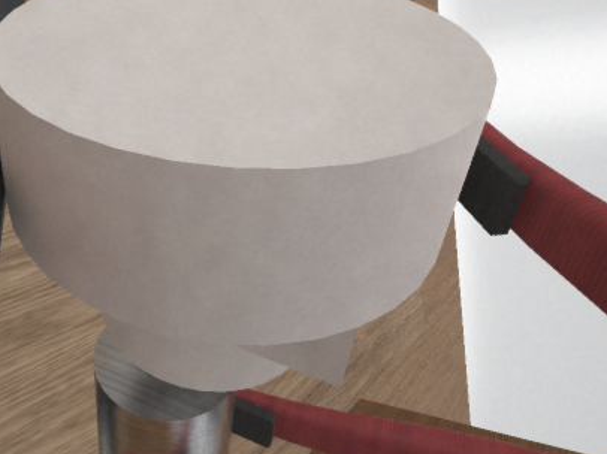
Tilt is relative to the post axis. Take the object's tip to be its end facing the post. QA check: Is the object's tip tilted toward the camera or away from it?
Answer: The tip is tilted 3° away from the camera.

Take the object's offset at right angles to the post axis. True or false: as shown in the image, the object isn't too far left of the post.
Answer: True

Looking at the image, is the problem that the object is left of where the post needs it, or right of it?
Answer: It's right of it.

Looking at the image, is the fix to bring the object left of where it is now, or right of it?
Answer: The fix is to bring it left.

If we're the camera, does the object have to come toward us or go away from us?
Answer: toward us

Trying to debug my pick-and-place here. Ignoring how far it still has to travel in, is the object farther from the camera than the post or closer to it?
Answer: Farther

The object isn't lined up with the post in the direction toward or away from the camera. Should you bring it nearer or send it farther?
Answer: Nearer
